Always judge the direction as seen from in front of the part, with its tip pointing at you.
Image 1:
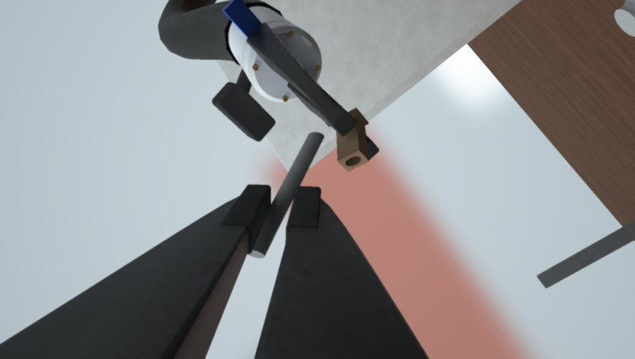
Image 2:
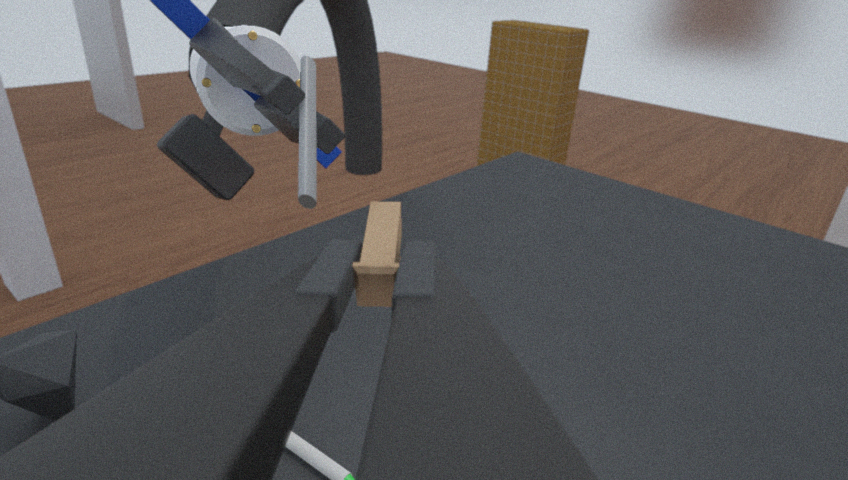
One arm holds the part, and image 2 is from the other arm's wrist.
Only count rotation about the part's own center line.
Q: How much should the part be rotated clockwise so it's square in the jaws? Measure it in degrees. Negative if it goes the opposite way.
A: -27
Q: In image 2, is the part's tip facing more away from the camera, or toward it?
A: Toward
